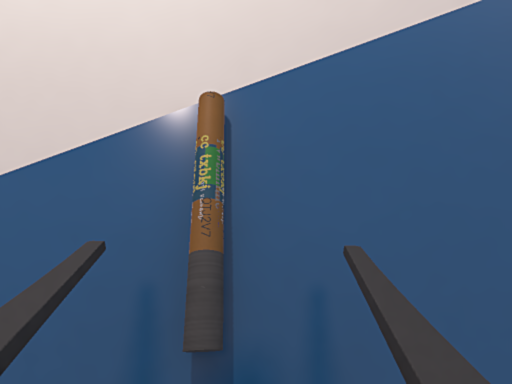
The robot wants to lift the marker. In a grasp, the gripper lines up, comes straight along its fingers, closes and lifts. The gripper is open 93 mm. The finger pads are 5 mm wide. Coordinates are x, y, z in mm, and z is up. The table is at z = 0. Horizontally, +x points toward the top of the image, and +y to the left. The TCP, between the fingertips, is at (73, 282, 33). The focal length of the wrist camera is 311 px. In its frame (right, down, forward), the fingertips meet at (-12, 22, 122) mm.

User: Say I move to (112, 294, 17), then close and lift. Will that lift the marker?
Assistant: No.
